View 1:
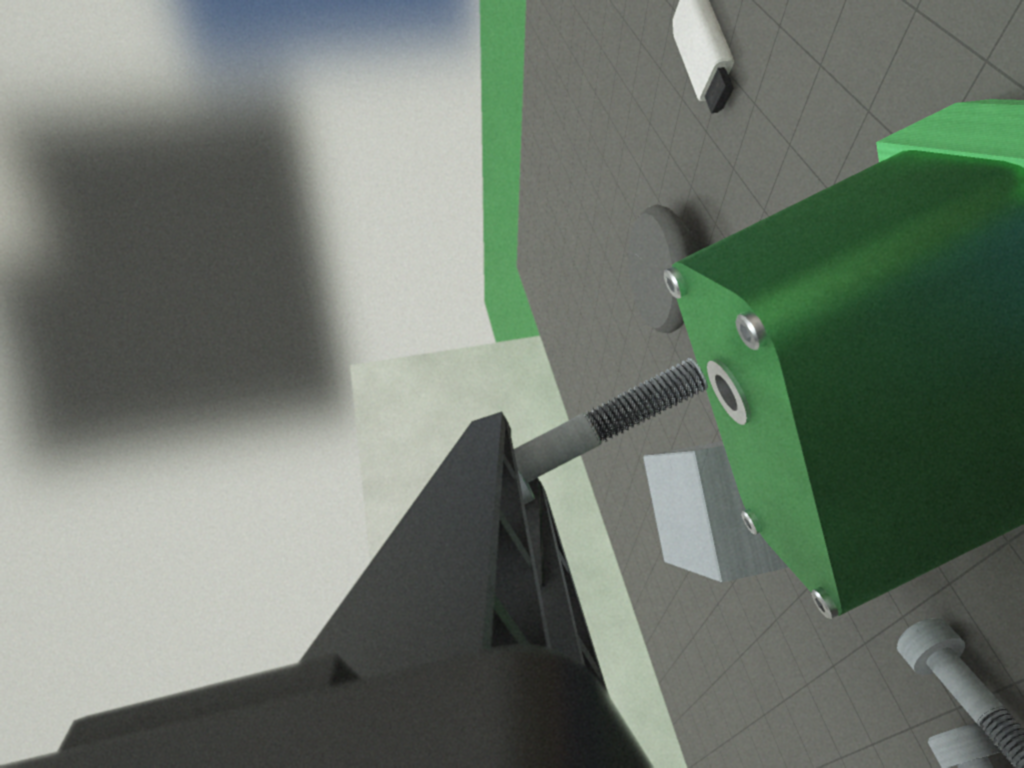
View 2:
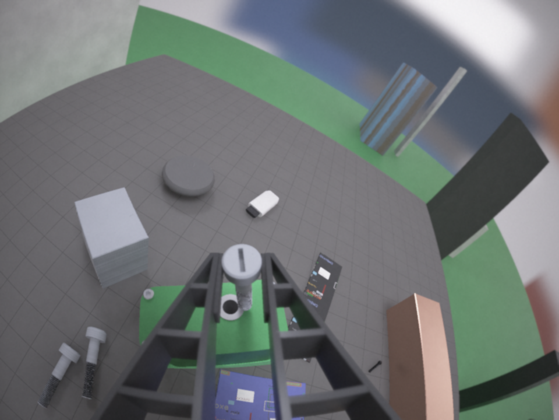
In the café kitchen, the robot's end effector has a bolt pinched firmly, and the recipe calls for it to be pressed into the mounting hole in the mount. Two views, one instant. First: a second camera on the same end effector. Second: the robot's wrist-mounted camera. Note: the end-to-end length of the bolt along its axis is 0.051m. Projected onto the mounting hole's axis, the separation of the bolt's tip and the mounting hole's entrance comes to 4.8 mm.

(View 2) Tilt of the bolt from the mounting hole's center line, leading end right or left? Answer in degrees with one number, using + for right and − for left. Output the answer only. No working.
1
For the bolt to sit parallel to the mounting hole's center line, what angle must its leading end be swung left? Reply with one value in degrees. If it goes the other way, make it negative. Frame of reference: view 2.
1
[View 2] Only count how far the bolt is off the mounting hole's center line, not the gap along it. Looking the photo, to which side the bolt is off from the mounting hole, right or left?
Right
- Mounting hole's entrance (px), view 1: [726, 392]
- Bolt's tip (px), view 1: [698, 373]
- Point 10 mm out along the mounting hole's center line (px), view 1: [685, 412]
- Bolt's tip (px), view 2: [245, 304]
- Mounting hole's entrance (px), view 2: [230, 306]
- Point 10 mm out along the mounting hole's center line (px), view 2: [229, 300]
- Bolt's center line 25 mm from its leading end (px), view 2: [243, 286]
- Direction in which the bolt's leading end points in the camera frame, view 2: [-0.11, 0.64, 0.76]
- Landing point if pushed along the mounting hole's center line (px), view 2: [245, 307]
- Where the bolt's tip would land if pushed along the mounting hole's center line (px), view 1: [718, 363]
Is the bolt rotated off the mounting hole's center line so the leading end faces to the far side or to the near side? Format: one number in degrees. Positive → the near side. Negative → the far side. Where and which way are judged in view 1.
1
